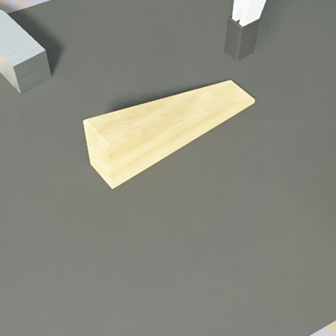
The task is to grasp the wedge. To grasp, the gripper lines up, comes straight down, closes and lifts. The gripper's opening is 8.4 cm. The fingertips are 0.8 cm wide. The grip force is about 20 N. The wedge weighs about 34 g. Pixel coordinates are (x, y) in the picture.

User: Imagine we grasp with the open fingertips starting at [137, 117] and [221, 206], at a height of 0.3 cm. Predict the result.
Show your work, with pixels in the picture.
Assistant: Way in: clear.
The fingers overlap it by 2.4 cm from their tips.
Width at the pads: 2.3 cm
Once gripped, the pads press on it head-on.
Weight: about 34 g
Center of mass: [155, 130], 0.2 cm horizontally from the middle of where it's gripped
The pads can hold that.
Answer: It's held firmly, and lifts cleanly.
